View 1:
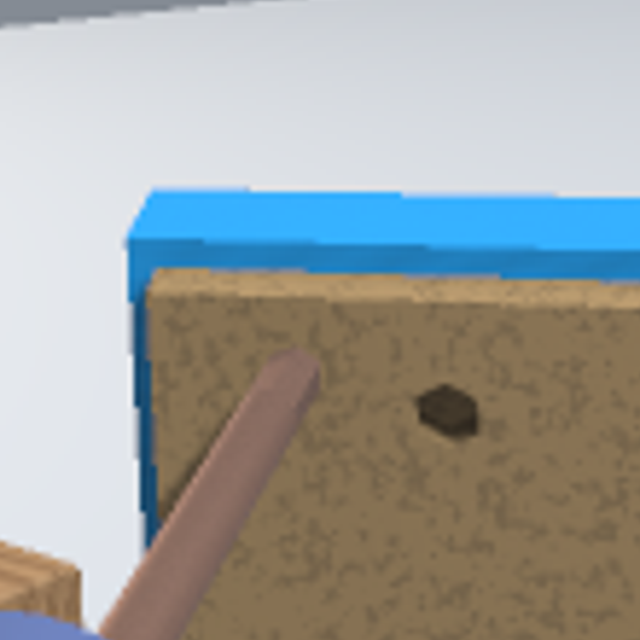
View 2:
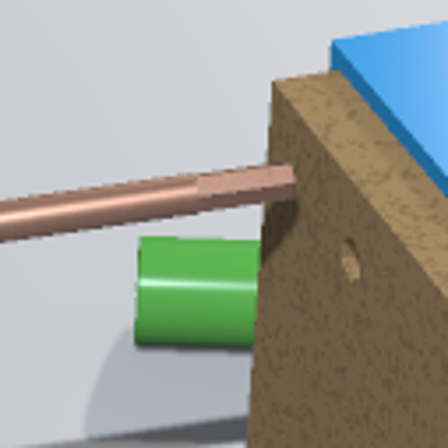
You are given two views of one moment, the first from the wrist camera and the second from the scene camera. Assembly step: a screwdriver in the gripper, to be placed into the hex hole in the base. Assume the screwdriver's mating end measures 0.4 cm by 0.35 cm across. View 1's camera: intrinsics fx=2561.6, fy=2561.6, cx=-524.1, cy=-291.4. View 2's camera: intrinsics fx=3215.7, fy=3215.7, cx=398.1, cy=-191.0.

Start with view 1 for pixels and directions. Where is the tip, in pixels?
(296, 370)
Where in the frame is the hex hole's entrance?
(447, 415)
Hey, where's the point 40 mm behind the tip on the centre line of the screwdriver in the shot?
(163, 594)
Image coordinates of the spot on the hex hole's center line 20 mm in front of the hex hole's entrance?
(445, 509)
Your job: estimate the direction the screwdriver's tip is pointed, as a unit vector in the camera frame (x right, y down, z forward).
[0.48, -0.11, 0.87]
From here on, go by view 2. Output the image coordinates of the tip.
(292, 179)
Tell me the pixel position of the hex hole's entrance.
(351, 259)
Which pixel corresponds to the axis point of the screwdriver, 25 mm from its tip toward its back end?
(42, 215)
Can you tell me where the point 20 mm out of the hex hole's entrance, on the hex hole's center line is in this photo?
(158, 297)
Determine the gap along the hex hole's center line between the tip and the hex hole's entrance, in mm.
2.0 mm
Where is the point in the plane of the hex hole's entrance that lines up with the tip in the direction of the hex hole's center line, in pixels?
(311, 176)
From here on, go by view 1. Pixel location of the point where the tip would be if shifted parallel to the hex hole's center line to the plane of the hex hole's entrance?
(298, 362)
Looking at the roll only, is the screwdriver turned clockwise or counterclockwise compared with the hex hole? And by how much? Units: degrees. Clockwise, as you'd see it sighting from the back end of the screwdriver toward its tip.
clockwise, 5.5°
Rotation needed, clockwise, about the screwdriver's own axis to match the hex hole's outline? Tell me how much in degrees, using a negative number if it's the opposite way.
-5.5
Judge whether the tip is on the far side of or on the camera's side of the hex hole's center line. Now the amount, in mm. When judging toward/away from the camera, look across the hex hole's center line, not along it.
camera's side, 1.7 mm
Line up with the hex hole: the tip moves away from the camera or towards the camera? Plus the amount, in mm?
away, 1.7 mm
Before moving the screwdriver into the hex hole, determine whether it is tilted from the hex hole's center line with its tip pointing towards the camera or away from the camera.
towards
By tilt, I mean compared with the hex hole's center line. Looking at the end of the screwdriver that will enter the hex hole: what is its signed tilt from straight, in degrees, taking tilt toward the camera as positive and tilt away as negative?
4.1°
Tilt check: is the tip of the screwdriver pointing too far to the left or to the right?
right
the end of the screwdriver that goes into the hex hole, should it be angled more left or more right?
left
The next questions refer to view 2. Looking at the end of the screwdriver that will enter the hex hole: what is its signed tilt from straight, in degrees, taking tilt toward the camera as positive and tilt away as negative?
7.9°
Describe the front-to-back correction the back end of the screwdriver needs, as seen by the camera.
Leaning toward the camera
